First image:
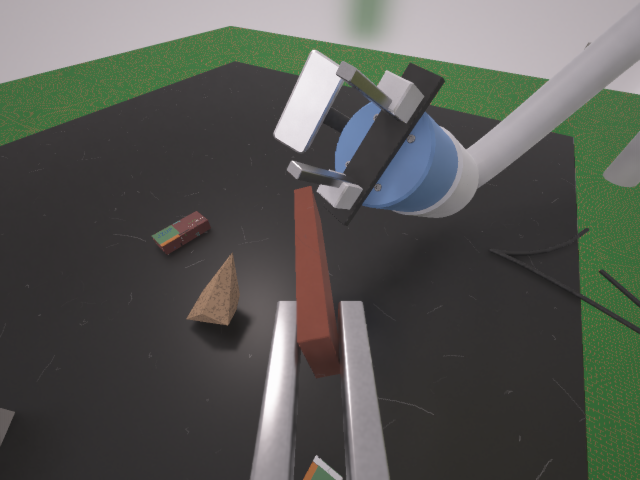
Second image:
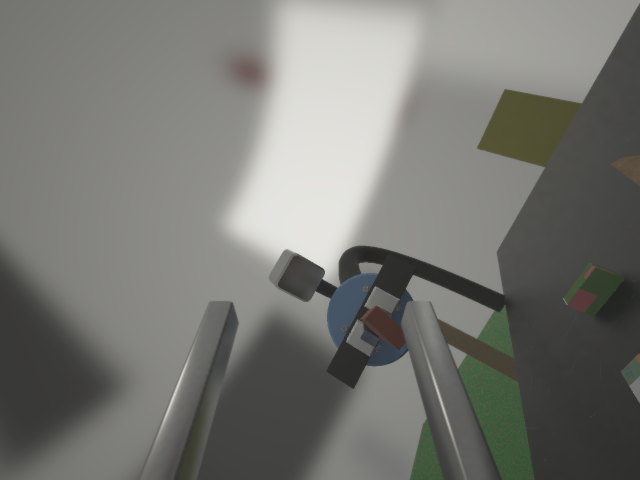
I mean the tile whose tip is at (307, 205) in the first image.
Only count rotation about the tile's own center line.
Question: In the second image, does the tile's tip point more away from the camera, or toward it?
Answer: Toward
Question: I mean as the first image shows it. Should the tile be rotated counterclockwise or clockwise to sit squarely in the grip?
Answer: Clockwise
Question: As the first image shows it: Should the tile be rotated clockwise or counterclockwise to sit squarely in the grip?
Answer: Clockwise
